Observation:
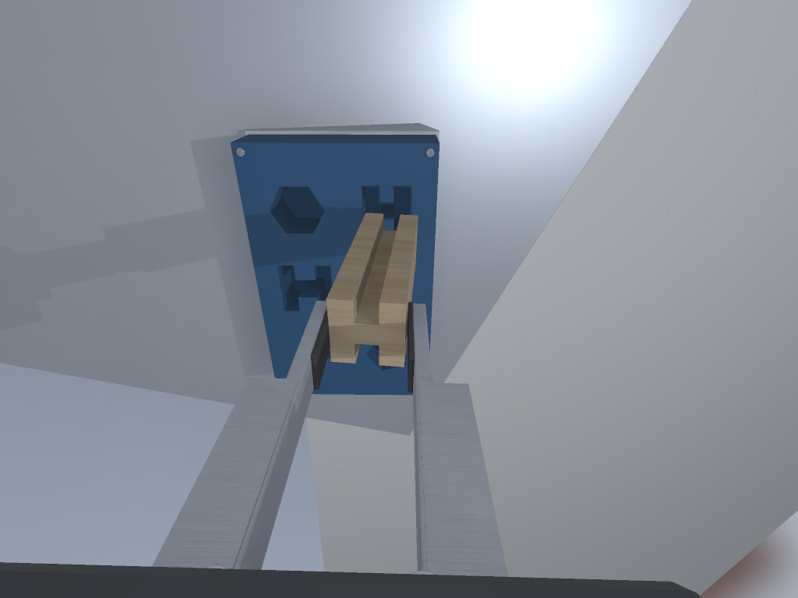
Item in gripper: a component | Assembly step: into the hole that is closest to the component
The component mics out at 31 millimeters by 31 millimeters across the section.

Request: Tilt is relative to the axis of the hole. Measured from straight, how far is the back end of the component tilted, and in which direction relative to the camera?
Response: 2°, away from the camera

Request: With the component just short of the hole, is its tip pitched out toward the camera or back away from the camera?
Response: Out toward the camera

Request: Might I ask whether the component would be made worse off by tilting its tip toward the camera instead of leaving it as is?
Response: Yes

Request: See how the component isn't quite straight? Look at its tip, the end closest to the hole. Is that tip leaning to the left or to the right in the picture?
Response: Right

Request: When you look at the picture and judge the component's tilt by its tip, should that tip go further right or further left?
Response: The tip should go further left.

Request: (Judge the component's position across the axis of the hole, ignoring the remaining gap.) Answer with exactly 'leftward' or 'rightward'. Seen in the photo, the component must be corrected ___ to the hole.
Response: leftward

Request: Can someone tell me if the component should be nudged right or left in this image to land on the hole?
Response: It should be nudged left.

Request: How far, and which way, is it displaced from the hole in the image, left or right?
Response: 5 mm right

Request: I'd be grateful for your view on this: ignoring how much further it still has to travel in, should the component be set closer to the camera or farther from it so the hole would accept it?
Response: closer
